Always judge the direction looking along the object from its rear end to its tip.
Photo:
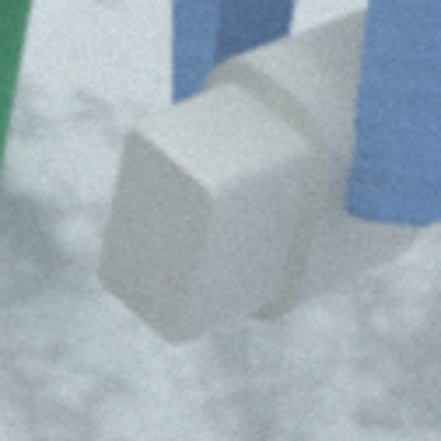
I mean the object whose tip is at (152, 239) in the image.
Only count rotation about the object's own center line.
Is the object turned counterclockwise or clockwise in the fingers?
Counterclockwise
